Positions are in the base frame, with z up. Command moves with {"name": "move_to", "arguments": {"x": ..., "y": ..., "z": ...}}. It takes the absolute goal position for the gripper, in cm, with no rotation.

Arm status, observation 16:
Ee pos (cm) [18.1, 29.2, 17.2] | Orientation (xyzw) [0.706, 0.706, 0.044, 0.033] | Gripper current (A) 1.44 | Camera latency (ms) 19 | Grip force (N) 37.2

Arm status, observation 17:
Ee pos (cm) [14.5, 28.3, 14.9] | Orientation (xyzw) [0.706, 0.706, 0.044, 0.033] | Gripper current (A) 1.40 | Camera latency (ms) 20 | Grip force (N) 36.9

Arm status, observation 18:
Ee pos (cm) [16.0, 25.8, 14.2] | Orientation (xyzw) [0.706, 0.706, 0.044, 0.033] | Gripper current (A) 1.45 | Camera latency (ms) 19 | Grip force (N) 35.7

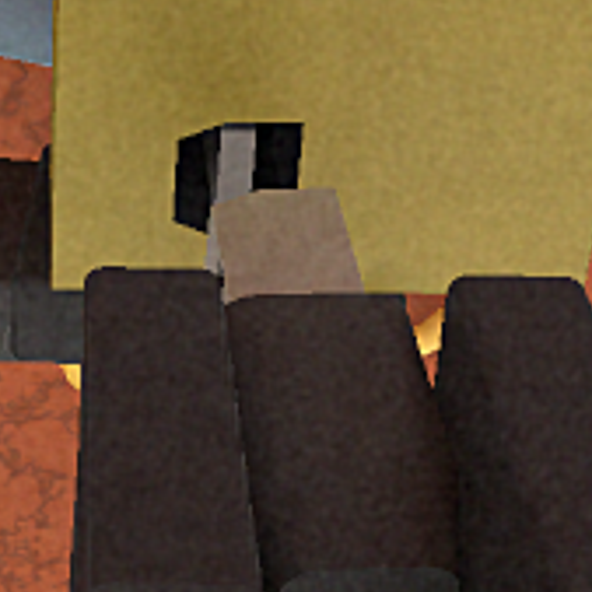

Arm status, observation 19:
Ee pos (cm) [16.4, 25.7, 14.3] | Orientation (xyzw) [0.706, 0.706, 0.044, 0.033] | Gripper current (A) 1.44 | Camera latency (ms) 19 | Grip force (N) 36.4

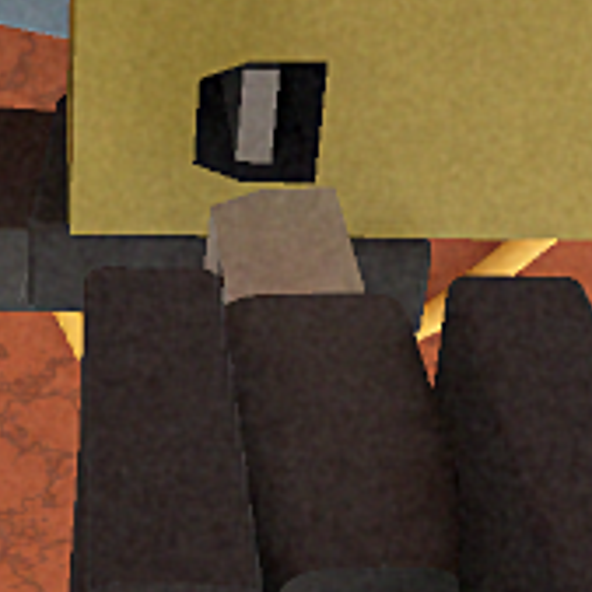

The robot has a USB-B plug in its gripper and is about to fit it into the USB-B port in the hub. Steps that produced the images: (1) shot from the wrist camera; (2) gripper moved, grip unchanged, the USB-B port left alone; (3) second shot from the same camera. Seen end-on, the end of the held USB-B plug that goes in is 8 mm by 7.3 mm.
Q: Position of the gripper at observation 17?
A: [14.5, 28.3, 14.9]
